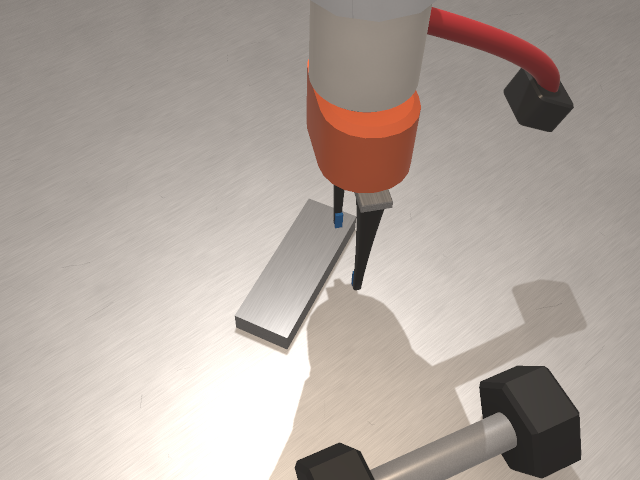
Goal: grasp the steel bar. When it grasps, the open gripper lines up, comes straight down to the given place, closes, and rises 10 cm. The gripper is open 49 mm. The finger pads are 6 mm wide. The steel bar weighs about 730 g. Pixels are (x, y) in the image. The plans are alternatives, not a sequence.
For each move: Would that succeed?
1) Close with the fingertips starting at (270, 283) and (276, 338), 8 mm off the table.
No.
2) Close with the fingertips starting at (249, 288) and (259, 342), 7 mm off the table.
No.
